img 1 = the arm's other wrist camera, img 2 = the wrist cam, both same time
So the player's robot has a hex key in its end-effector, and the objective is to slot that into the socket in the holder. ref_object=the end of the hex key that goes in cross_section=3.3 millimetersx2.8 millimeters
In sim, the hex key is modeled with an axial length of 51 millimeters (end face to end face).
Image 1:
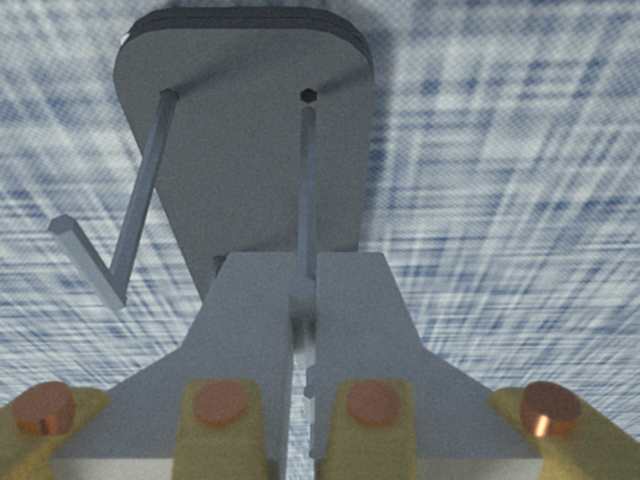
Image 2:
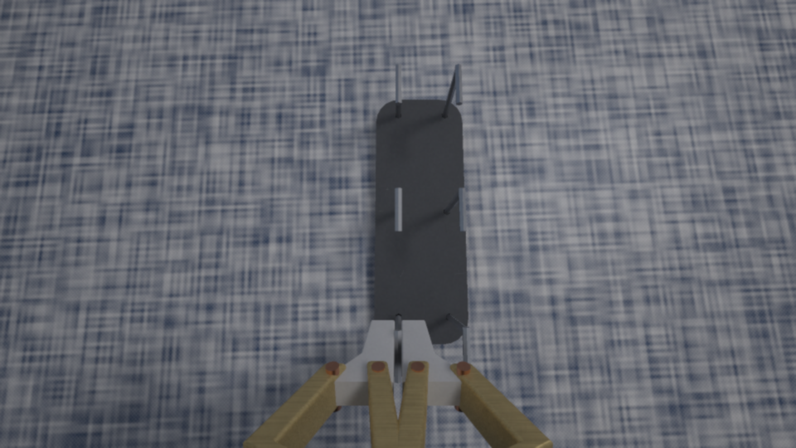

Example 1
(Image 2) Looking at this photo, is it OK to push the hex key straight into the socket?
Yes. It's lined up and straight, so slide it straight in.
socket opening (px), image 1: (308, 96)
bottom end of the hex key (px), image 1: (308, 111)
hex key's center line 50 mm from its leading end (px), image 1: (305, 354)
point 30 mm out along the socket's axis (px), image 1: (306, 212)
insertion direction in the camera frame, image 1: [0.00, -0.81, 0.58]
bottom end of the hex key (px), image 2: (398, 318)
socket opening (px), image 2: (398, 317)
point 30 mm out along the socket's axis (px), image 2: (398, 325)
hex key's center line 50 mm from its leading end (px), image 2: (397, 334)
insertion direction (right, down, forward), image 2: [0.00, 0.15, 0.99]
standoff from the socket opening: 5 mm
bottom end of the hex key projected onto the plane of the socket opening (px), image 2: (398, 316)
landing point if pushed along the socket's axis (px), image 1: (308, 96)
